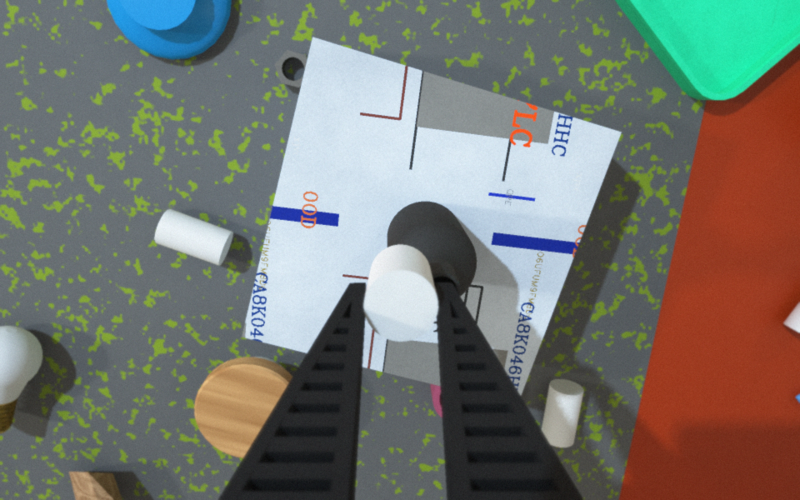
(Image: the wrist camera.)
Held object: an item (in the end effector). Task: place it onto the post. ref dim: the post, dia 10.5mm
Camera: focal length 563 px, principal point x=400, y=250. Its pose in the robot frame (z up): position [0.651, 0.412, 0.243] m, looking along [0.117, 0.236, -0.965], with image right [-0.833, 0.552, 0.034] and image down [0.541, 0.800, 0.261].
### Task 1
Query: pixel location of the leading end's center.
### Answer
x=400, y=274
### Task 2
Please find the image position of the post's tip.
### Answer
x=441, y=291
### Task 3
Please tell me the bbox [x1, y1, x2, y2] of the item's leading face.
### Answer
[370, 244, 430, 302]
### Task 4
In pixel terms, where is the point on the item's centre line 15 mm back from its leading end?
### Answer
x=400, y=290
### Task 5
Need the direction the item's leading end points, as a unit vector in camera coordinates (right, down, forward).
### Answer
[0.00, -0.20, 0.98]
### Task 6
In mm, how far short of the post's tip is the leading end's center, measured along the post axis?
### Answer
3 mm
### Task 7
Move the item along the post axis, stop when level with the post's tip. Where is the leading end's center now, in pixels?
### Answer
x=400, y=270
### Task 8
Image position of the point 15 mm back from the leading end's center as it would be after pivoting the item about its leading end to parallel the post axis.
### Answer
x=402, y=293
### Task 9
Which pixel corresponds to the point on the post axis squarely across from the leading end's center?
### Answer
x=442, y=295
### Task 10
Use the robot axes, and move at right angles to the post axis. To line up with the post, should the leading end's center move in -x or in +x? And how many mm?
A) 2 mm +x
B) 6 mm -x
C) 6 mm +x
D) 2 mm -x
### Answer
B
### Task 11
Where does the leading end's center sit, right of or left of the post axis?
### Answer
Left
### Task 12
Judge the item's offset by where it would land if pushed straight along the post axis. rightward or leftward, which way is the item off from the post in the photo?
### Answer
leftward
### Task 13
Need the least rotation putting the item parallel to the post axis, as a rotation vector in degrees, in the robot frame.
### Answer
[-4, 0, 0]
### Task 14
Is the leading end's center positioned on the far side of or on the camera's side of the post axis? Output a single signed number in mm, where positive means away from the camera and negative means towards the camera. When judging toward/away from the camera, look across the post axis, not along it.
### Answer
-8
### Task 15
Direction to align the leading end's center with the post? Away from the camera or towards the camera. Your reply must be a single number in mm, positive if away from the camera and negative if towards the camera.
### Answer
+8
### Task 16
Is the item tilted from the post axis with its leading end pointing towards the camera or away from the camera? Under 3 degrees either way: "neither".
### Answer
Away
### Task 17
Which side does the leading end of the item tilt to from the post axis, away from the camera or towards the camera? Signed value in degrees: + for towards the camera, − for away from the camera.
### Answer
-3.6
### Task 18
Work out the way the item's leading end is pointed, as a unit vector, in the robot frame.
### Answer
[0.01, 0.07, -1.00]
